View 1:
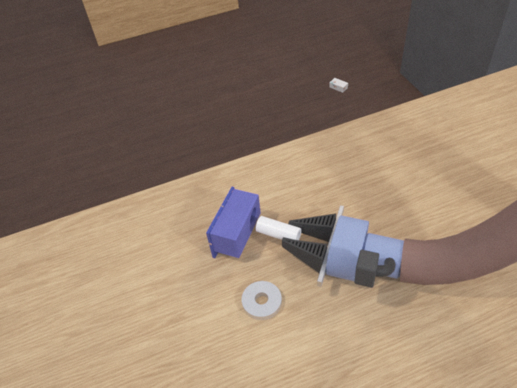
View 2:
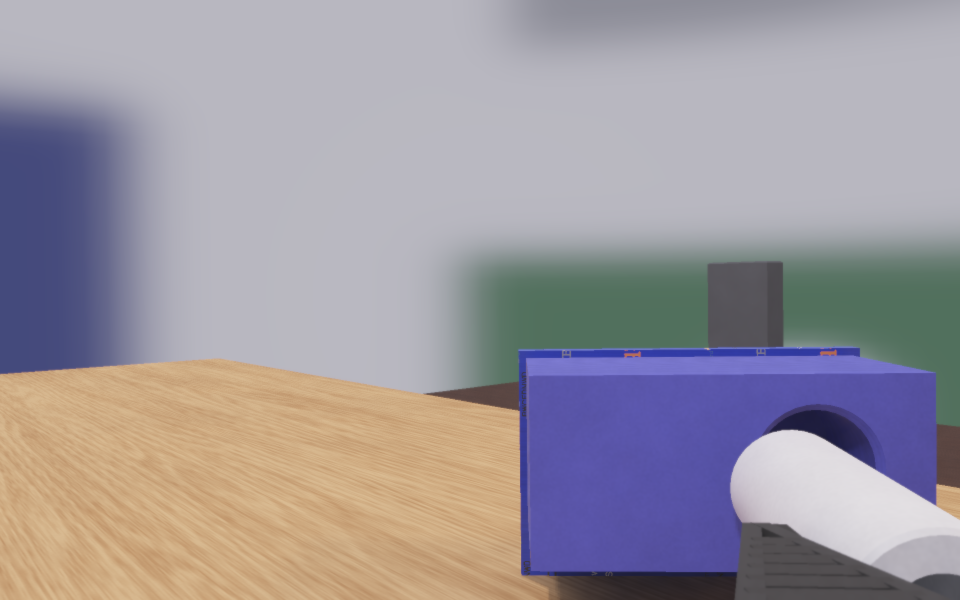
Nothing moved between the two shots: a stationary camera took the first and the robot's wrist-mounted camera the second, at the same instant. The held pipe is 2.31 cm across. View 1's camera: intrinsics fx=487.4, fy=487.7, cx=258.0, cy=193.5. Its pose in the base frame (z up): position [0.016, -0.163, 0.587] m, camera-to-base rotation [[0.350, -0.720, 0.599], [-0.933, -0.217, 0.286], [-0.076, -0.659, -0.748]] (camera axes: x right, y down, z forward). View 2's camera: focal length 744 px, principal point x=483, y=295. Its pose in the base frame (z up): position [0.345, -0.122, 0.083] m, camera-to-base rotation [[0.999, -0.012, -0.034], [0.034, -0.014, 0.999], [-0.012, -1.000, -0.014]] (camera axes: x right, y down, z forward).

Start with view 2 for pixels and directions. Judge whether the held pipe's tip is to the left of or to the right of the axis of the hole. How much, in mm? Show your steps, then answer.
Tip at x=791, y=489, hole at x=818, y=470
Gap along the axis ≈ 12.6 mm
Pushed straight in, it lands at x=769, y=472
Its miss has a component of 49.5 px to the left
Scale that way ≈ 4.82 px/mm
Offset = 49.5 / 4.82 = 10.3 mm
=> 10.3 mm left
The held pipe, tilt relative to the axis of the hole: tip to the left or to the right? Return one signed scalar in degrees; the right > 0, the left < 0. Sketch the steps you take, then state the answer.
Tip at x=791, y=489
30 mm back along its center line: x=849, y=542
If it were straight, that would be at x=863, y=542
The difference has a component of 13.9 px to the left
At about 6.63 px/mm, that's 13.9 / 6.63 = 2.1 mm
Its tail end leans asin(2.1 / 30) = 4° that way, so its tip points to the right
=> +4
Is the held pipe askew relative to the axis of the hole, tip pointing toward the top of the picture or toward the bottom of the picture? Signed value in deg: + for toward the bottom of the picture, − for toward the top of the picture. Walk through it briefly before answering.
Tip at x=791, y=489
30 mm back along its center line: x=849, y=542
If it were straight, that would be at x=863, y=542
The difference has a component of 0.4 px toward the top of the picture
At about 6.46 px/mm, that's 0.4 / 6.46 = 0.1 mm
Its tail end leans asin(0.1 / 30) = 0° that way
=> 0
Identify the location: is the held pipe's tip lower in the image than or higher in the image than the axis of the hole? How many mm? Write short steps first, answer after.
Tip at x=791, y=489, hole at x=818, y=470
Gap along the axis ≈ 12.6 mm
Pushed straight in, it lands at x=769, y=472
Its miss has a component of 3.4 px toward the bottom of the picture
Scale that way ≈ 4.73 px/mm
Offset = 3.4 / 4.73 = 0.7 mm
=> 0.7 mm lower
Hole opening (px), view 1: x=253, y=216
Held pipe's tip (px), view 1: x=259, y=223
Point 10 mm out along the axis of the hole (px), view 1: x=260, y=217
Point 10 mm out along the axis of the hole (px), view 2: x=839, y=482
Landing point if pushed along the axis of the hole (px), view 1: x=251, y=221
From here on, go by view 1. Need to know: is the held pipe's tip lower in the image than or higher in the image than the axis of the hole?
Lower
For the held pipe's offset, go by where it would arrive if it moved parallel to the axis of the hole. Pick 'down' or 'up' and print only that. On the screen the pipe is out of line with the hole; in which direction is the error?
down
